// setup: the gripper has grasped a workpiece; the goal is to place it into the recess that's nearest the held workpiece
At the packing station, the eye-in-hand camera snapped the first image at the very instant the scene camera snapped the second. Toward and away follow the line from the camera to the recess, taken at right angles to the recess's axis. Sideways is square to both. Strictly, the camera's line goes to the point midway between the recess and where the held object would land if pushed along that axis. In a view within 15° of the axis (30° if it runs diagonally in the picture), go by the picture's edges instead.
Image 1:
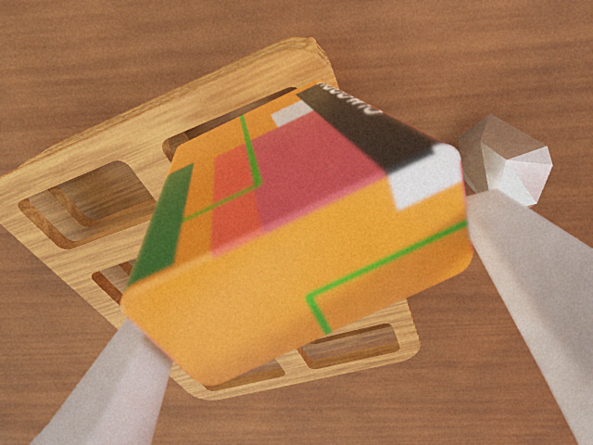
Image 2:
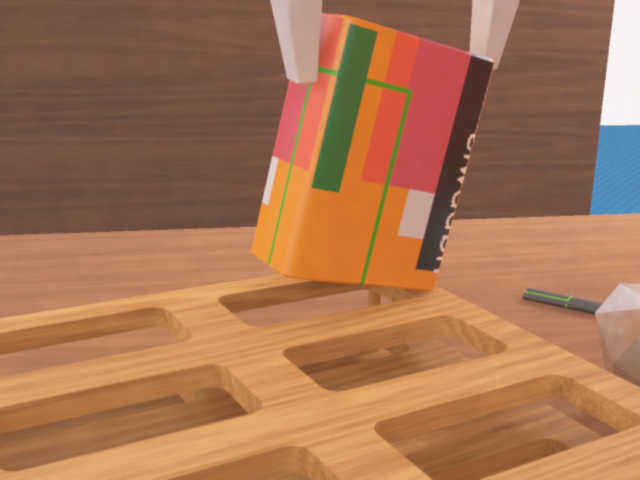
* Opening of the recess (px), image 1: [242, 149]
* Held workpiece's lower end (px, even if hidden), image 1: [264, 148]
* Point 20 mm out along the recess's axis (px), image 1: [233, 171]
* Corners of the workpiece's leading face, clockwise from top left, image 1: [174, 149], [321, 79], [345, 146], [213, 209]
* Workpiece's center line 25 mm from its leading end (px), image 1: [273, 172]
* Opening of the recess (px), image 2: [316, 296]
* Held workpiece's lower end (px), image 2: [343, 272]
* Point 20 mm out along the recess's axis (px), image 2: [317, 238]
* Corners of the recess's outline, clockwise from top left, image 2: [212, 297], [369, 270], [418, 296], [251, 329]
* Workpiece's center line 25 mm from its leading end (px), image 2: [361, 199]
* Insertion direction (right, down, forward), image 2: [-0.02, 0.96, 0.29]
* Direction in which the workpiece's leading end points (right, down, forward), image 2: [-0.23, 0.96, 0.18]
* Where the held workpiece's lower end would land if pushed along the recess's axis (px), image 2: [343, 292]
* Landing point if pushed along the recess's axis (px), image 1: [266, 141]
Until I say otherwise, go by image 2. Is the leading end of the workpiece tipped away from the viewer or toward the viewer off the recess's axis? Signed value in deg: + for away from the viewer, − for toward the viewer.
-6
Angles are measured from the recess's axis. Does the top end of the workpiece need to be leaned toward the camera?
Yes
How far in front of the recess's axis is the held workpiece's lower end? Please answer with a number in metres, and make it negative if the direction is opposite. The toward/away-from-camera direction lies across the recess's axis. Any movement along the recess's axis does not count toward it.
-0.0048
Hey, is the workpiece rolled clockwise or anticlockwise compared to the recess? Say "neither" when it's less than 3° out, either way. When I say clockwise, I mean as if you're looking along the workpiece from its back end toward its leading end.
neither
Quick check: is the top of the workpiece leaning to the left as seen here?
No.
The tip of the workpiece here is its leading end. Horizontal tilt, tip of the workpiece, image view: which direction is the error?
Left
